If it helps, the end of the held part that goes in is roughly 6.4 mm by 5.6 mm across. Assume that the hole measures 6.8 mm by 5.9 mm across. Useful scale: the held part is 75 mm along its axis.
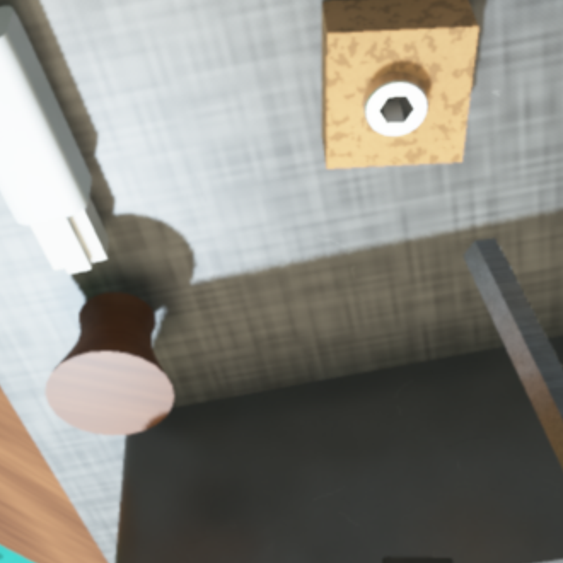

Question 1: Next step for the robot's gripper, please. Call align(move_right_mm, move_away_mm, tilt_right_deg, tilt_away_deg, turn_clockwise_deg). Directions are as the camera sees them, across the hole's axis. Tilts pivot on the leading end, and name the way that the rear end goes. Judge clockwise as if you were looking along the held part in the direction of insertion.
align(-7.4, -4.4, -7, -1, -1)

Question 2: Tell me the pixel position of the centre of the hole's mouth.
x=396, y=109

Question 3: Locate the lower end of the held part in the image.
x=482, y=251

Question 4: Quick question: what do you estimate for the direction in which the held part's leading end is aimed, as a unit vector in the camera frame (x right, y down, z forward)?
[-0.17, -0.68, 0.71]

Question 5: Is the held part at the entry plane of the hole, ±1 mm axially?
no

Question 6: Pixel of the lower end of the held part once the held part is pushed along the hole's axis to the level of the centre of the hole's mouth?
x=441, y=117

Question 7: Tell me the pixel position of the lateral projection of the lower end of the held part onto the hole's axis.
x=429, y=244
